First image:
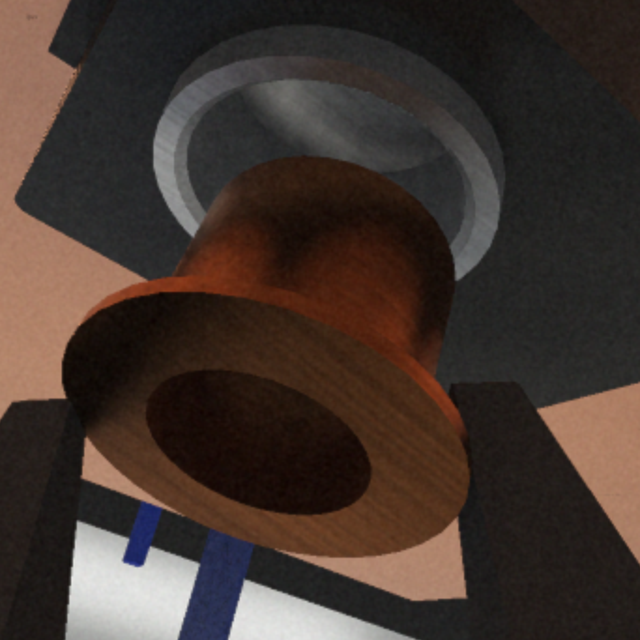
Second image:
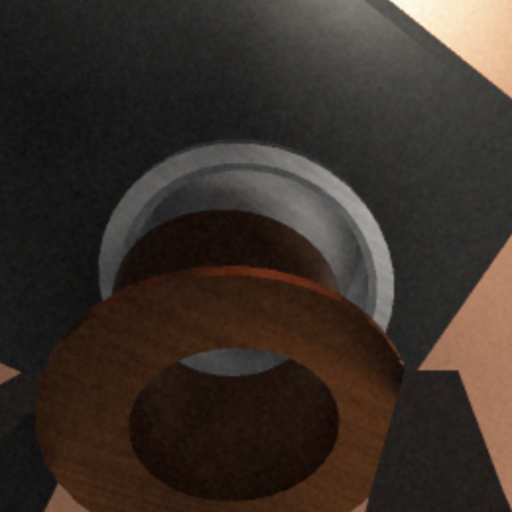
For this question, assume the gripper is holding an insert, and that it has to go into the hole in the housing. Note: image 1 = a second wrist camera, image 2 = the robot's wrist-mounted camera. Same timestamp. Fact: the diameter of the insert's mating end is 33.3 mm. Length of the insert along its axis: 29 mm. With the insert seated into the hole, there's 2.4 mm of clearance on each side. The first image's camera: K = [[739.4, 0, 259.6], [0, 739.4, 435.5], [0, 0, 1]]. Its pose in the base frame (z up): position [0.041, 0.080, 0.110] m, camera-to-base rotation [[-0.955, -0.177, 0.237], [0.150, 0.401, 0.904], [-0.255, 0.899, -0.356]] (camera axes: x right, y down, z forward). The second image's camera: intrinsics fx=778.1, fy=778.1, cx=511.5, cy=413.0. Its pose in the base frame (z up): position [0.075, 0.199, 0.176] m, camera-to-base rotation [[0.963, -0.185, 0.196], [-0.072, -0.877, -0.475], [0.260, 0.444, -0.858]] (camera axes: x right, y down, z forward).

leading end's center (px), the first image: (324, 271)
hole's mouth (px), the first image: (319, 205)
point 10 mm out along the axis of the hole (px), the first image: (301, 266)
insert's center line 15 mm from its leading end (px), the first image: (292, 355)
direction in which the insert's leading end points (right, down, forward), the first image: [0.30, -0.78, 0.55]
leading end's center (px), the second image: (232, 309)
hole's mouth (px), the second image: (254, 289)
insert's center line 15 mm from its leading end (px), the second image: (235, 366)
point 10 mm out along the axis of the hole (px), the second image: (252, 309)
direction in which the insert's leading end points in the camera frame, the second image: [-0.29, -0.63, 0.72]
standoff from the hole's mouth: 10.1 mm
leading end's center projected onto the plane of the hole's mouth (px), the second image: (235, 289)
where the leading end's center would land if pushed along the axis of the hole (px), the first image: (341, 210)
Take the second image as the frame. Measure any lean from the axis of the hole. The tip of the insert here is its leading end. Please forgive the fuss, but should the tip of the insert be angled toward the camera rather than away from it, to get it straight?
No
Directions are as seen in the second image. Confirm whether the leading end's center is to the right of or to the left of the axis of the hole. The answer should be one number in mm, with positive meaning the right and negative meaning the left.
-3.0
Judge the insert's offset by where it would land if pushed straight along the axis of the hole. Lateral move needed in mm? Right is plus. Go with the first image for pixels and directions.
-3.0 mm
